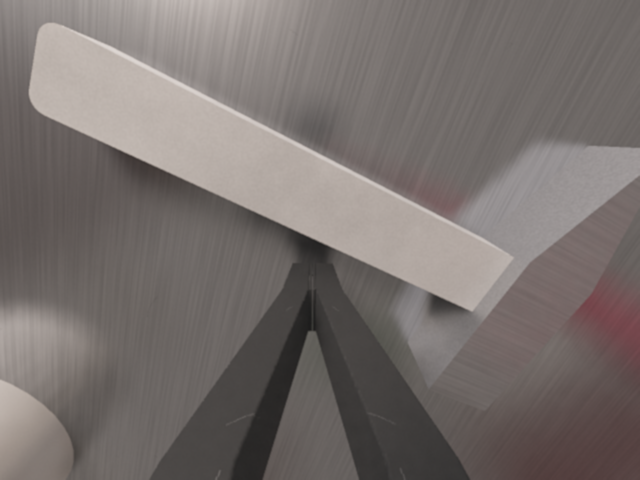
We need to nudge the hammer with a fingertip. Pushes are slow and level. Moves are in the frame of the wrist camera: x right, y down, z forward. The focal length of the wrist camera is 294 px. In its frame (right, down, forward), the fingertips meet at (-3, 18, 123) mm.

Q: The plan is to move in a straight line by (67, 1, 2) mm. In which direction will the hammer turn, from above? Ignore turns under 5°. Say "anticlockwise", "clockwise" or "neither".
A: clockwise

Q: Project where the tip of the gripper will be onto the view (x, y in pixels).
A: (471, 284)
